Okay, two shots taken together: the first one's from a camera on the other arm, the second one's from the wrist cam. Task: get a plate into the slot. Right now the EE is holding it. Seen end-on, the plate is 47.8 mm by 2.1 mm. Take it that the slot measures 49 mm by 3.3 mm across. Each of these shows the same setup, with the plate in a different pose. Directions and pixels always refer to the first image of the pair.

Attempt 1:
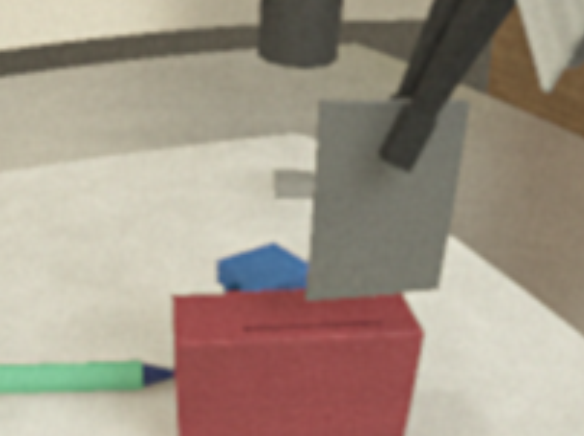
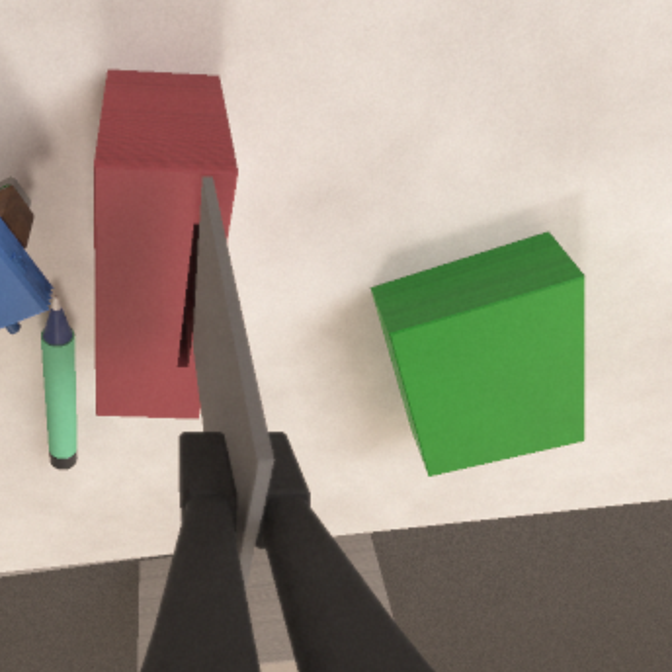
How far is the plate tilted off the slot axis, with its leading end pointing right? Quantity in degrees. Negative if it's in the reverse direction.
0
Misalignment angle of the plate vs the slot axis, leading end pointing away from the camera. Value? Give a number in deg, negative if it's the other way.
+2
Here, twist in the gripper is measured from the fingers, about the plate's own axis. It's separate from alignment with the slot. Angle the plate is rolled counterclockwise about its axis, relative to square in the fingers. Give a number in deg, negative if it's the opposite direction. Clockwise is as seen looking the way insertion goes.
0
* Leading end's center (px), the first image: (373, 293)

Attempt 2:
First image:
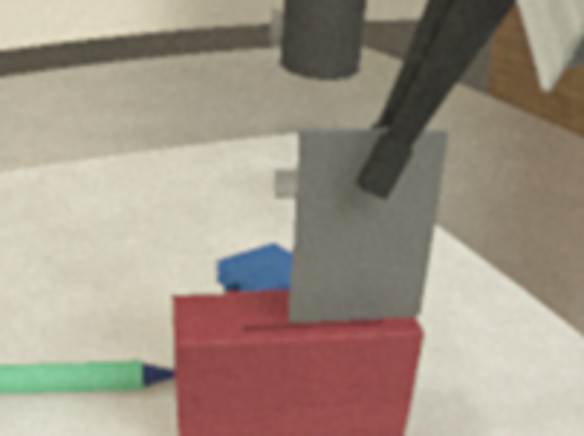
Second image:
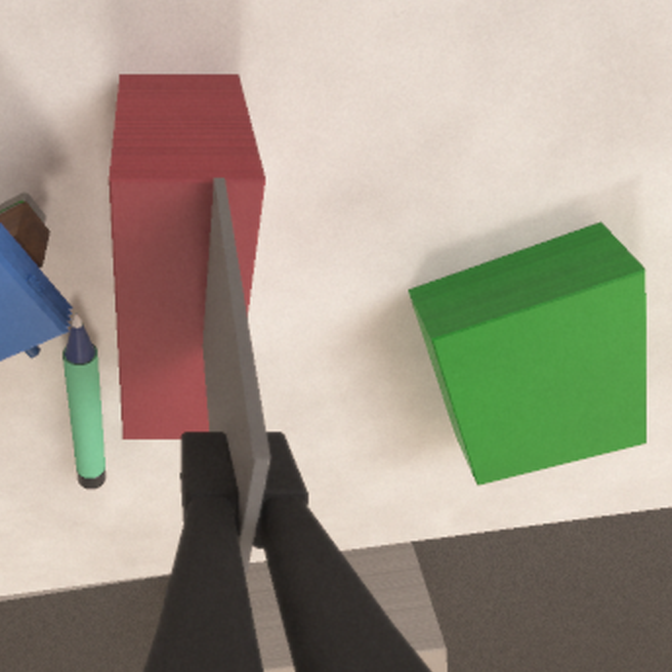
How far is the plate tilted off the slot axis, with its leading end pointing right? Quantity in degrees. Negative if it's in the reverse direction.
0
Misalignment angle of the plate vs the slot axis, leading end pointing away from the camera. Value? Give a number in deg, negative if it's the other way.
0
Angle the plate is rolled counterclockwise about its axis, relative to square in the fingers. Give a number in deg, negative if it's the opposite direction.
0
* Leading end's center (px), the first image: (355, 318)

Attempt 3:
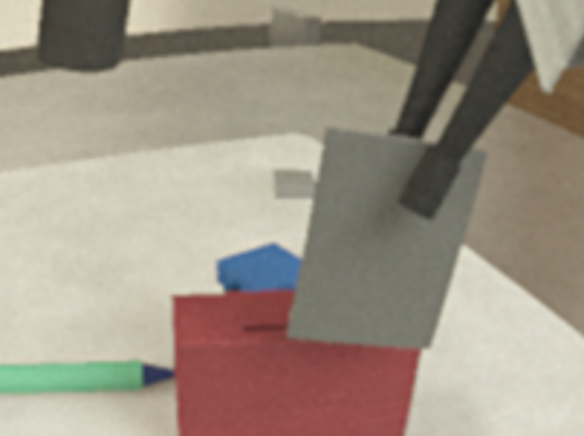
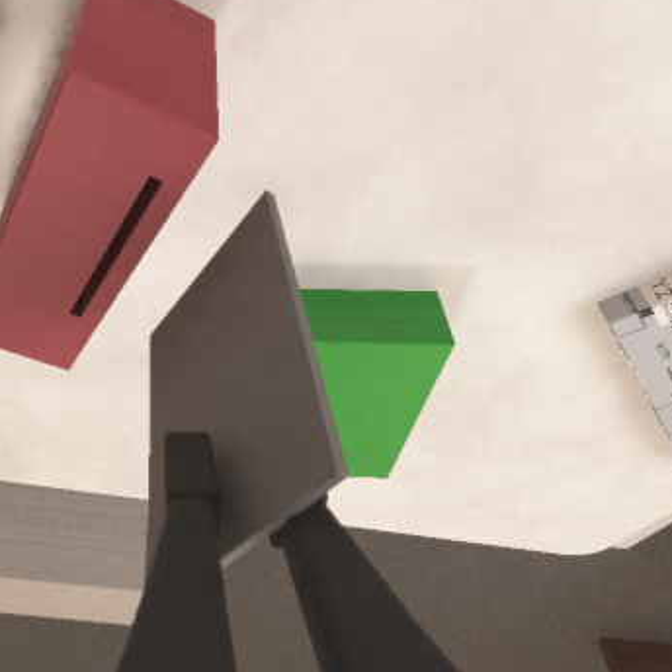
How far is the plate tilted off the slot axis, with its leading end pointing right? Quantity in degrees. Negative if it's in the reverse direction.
-6
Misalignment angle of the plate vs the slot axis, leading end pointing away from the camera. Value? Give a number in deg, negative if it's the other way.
-2
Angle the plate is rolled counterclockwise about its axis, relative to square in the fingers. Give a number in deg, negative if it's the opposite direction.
-30
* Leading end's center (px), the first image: (360, 342)

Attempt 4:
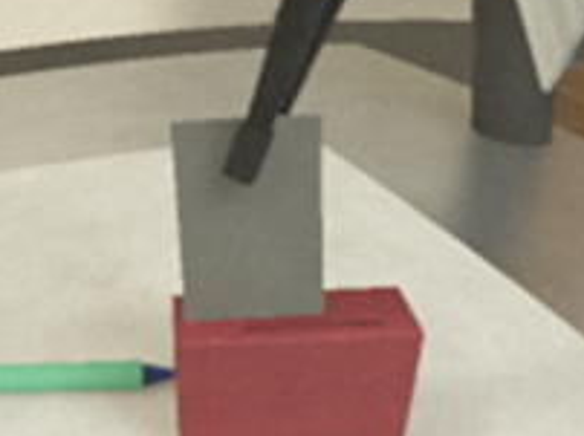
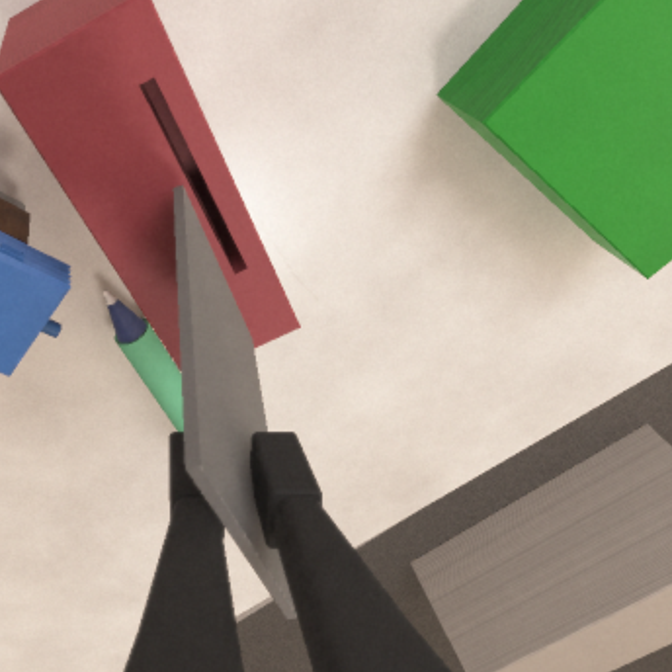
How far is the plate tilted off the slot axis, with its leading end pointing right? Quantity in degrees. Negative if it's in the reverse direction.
+4
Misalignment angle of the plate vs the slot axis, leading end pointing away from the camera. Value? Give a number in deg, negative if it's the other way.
-9
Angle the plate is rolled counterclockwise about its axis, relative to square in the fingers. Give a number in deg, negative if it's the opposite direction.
+23
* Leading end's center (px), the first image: (254, 317)

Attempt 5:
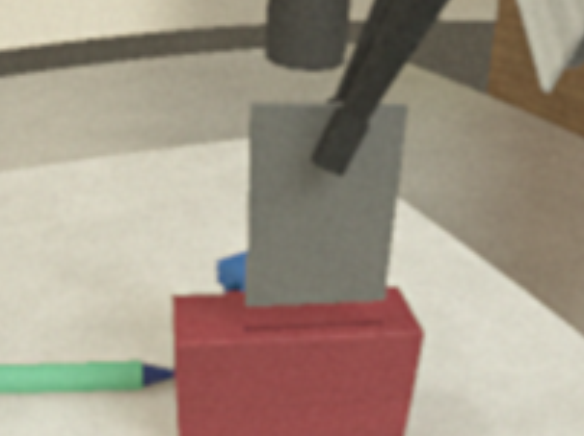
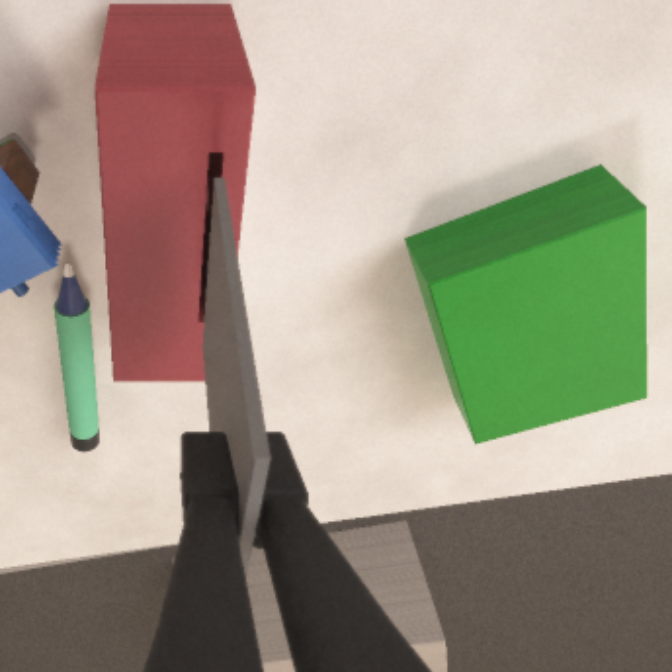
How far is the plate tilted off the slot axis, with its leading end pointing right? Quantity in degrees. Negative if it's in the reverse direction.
0
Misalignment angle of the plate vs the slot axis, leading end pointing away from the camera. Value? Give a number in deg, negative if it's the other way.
0
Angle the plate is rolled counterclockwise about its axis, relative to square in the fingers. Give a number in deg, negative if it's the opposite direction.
0
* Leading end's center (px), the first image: (316, 302)
